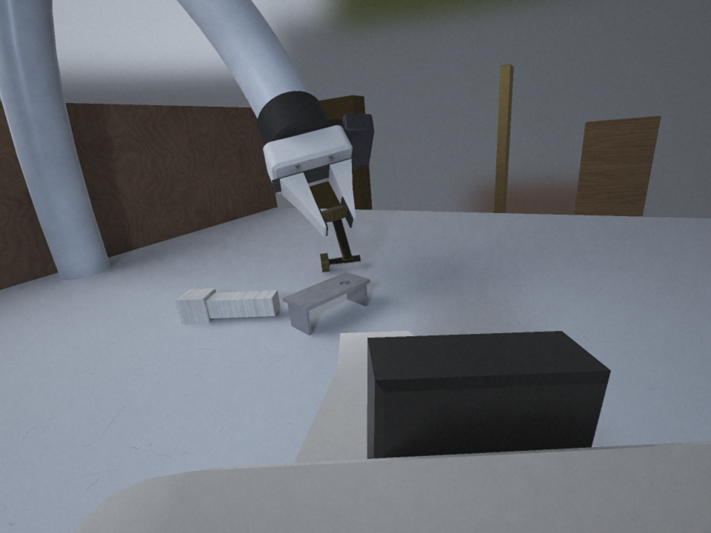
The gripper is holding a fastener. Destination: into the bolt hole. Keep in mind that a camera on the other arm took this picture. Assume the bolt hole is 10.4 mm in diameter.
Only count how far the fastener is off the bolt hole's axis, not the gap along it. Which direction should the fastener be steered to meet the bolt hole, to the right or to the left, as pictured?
It should be steered to the left.
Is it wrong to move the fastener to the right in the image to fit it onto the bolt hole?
Yes
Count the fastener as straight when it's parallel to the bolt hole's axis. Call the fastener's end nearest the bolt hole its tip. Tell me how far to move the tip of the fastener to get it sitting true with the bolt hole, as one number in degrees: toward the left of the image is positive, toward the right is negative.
10°
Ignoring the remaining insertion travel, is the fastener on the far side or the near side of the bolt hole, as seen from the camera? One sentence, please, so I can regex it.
It is on the far side.
